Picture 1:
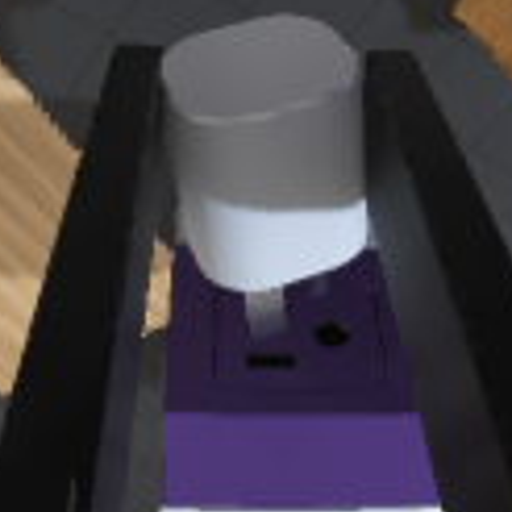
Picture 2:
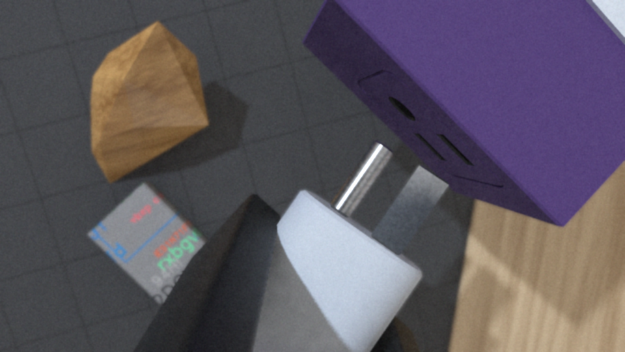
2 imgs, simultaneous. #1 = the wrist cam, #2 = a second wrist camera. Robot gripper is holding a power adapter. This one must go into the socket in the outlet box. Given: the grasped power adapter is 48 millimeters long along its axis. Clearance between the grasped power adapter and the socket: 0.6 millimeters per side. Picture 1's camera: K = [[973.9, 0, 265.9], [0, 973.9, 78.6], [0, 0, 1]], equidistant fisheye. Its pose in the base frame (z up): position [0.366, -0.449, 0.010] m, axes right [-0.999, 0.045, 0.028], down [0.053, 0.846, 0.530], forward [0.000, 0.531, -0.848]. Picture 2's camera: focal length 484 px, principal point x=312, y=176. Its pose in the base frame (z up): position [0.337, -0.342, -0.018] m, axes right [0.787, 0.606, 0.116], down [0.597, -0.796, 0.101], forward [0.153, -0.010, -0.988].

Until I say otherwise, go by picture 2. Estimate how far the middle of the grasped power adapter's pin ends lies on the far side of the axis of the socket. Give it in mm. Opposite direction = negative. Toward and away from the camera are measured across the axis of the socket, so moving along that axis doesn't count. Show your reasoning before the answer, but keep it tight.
Picture 2: leading end at x=409, y=162, socket at x=423, y=130
Picture 1: leading end at x=283, y=300, socket at x=298, y=333
Let g be the gap along the axis, d the offset away from picture 2's camera, and s the offset to the right in picture 2
s ≈ 2.2 mm
In picture 2 it looks 6.4 mm out along the axis: 0.97 g + 0.22 d = 6.4
In picture 1 it looks 5.5 mm out along the axis: 0.69 g + 0.67 d - 0.28 s = 5.5
Solving: g = 5.9 mm, d = 3.0 mm
Answer: 3.0

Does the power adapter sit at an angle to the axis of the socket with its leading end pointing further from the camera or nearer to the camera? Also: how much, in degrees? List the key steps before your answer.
If it were straight, the power adapter would be seen about 81° from end-on
It's seen about 83° from end-on
Its rear end leans 83 - 81 = 2° further from the camera, so its leading end points nearer to the camera
Answer: nearer, 2°

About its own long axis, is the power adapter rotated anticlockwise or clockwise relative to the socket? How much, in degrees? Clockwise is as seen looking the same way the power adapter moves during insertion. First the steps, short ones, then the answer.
Across its leading end, its midline runs from x=374, y=139 to x=444, y=185
Matched to the socket, that would run from x=376, y=138 to x=441, y=185
So it's rolled about 19° anticlockwise
Answer: anticlockwise, 19°
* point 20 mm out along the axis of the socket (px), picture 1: x=307, y=249
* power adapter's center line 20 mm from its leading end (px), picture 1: x=273, y=212
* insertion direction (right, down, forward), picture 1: [-0.05, 0.85, 0.53]
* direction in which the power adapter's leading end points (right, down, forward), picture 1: [0.09, 0.84, 0.53]
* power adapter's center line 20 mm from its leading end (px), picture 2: x=351, y=245
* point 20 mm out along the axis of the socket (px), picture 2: x=352, y=207
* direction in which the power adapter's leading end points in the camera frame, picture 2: [0.57, -0.82, -0.01]
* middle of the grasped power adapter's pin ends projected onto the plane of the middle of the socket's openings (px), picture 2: x=429, y=140
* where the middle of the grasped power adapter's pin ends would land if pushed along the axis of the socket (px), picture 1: x=281, y=323
